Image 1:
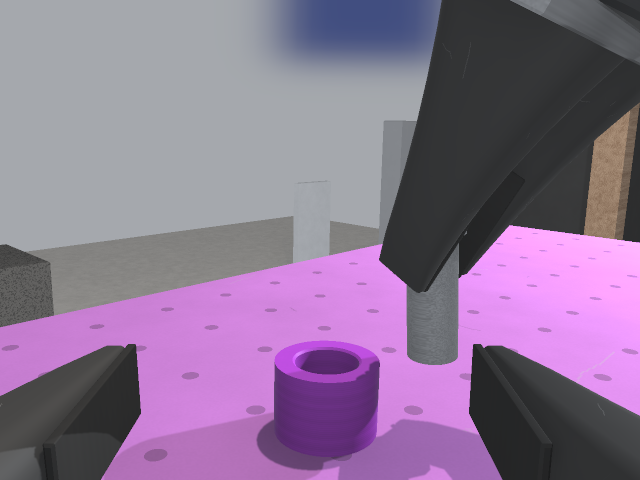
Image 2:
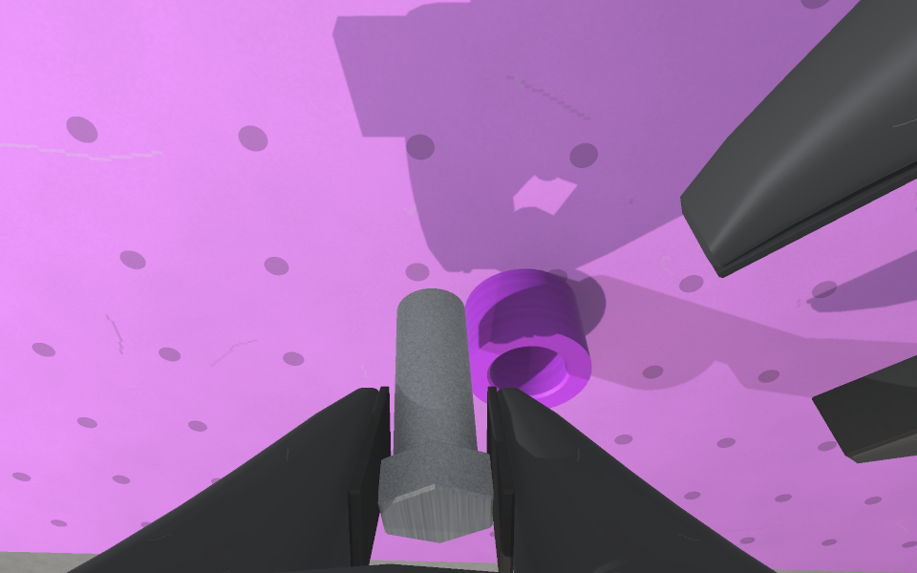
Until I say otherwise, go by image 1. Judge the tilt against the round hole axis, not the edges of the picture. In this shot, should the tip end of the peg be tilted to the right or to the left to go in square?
It should be tilted to the left.
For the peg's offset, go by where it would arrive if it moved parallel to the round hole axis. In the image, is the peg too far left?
No
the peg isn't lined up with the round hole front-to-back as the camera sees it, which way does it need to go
forward, toward the camera
